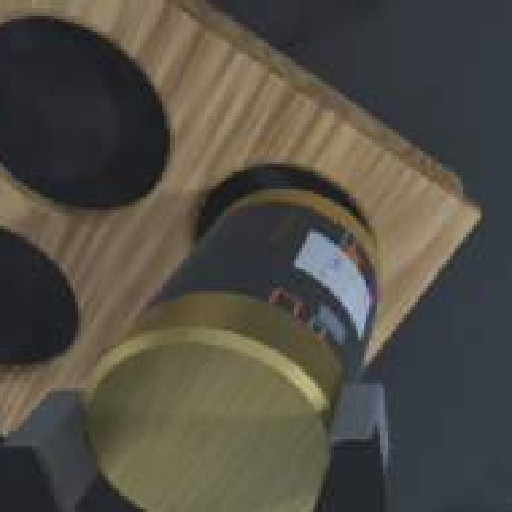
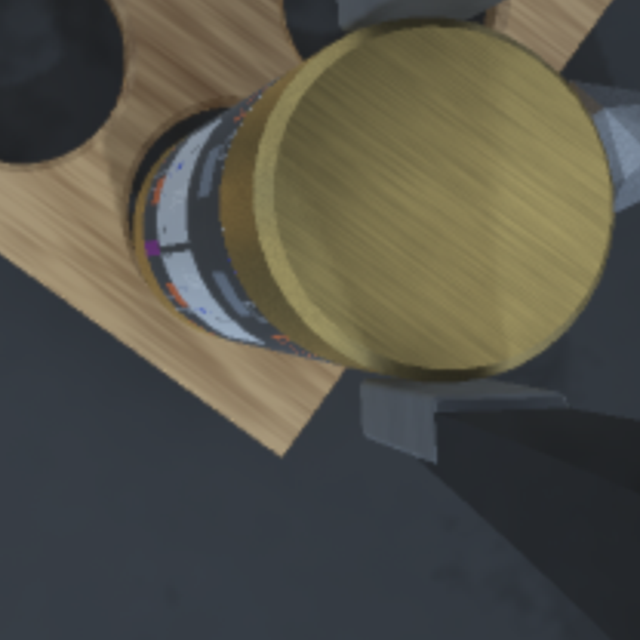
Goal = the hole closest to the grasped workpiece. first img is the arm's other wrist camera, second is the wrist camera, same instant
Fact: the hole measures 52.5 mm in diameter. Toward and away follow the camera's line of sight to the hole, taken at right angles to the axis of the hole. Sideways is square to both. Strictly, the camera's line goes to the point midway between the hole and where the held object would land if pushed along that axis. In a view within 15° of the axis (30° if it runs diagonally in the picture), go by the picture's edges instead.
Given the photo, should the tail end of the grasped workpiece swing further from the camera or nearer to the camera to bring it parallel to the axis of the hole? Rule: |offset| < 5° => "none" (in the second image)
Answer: none

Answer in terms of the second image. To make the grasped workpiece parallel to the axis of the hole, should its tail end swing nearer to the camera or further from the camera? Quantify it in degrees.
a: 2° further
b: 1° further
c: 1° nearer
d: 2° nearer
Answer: d

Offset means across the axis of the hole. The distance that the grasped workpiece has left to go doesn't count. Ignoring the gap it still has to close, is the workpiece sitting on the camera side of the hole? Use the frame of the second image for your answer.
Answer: Yes

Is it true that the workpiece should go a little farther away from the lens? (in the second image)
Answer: Yes

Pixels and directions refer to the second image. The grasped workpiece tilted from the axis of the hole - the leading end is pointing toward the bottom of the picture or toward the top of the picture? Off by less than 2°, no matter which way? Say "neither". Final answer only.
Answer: Down
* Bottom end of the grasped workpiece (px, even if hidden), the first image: (296, 271)
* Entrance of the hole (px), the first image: (283, 253)
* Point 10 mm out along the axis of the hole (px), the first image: (278, 267)
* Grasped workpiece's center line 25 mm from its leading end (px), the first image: (277, 309)
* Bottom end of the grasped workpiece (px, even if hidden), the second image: (239, 231)
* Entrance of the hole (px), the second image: (237, 212)
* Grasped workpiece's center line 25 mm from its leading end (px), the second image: (278, 224)
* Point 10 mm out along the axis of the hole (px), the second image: (250, 211)
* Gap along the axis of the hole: 8.2 mm
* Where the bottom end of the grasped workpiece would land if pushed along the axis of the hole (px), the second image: (229, 231)
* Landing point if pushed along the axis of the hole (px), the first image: (299, 259)

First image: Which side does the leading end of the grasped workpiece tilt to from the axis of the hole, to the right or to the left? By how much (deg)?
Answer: 4° right

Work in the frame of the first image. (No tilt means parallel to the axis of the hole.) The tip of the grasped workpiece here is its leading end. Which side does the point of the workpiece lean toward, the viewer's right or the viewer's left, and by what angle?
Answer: The viewer's right, 4°
